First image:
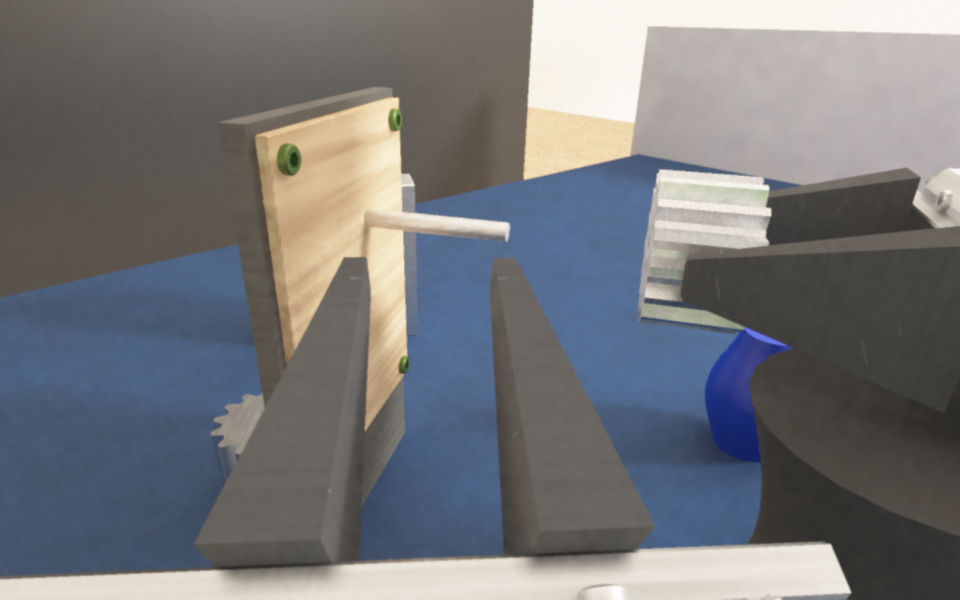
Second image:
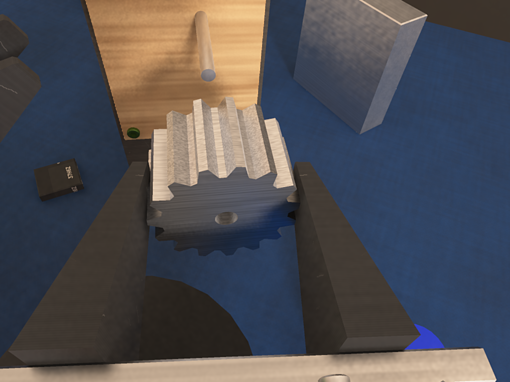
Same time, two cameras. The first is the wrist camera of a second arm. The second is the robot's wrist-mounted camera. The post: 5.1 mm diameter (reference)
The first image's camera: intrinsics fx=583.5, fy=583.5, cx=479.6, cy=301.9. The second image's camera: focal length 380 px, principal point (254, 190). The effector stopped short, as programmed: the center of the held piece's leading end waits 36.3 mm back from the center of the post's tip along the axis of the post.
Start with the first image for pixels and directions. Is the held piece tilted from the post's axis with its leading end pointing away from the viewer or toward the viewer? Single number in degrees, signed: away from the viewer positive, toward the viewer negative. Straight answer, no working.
0
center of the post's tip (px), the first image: (507, 232)
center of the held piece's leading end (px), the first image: (648, 246)
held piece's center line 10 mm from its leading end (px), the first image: (689, 251)
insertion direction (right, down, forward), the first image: [-0.97, -0.13, 0.21]
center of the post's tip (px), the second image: (208, 75)
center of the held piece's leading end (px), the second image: (218, 150)
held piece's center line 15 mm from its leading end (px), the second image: (223, 192)
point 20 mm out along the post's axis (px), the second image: (213, 113)
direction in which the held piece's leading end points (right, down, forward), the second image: [-0.15, -0.78, 0.61]
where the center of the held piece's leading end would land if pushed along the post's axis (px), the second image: (208, 75)
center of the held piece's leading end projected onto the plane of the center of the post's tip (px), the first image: (507, 232)
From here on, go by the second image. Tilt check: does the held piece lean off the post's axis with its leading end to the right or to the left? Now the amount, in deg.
0°
